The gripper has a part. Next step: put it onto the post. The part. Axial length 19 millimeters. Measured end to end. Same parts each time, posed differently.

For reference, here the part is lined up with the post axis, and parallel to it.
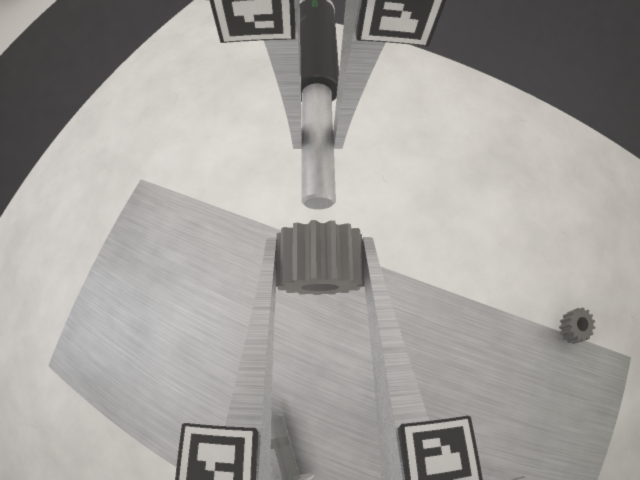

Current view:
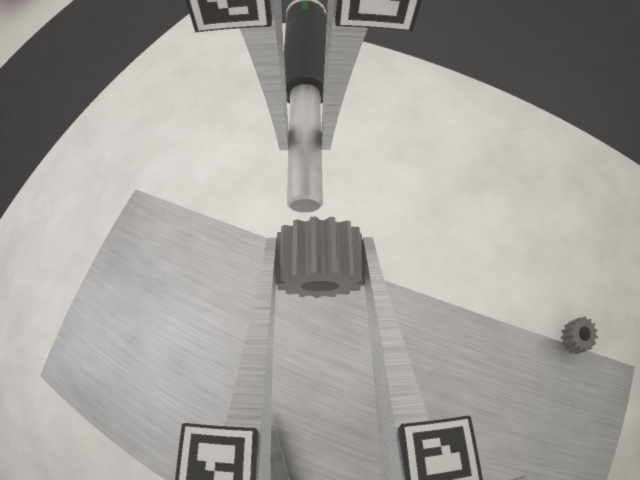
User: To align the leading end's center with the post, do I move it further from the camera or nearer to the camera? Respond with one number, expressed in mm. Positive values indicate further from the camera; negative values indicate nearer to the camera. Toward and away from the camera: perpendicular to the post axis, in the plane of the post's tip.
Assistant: -5.6

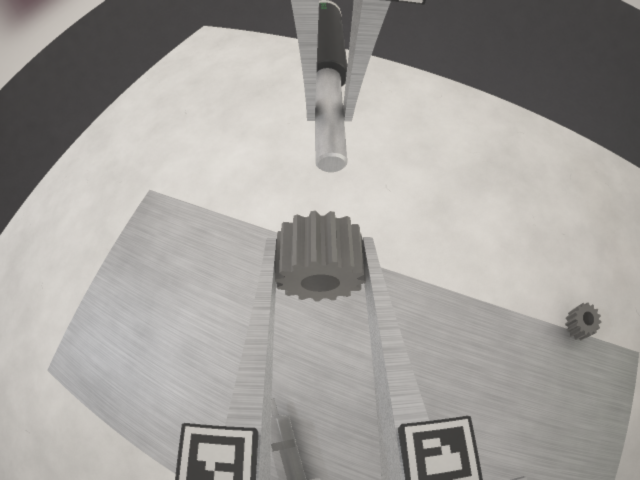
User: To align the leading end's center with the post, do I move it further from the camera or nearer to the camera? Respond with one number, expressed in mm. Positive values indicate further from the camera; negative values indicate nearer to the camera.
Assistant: -1.0

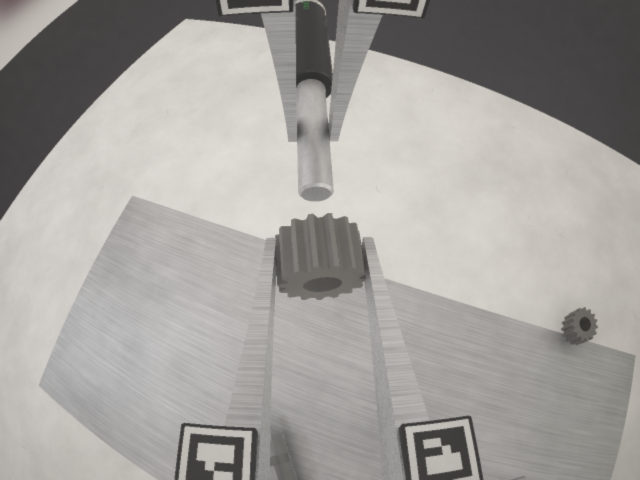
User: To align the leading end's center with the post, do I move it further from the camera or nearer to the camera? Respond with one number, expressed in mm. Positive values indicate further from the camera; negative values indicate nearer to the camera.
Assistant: -6.1

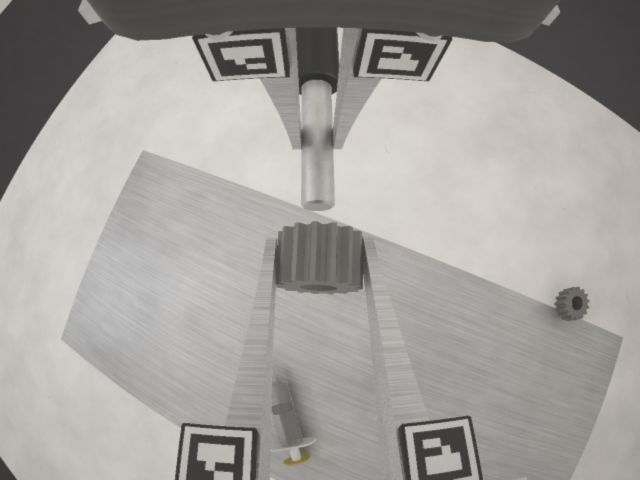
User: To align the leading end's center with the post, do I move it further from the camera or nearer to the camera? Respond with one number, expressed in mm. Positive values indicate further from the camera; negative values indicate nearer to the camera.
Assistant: 5.8
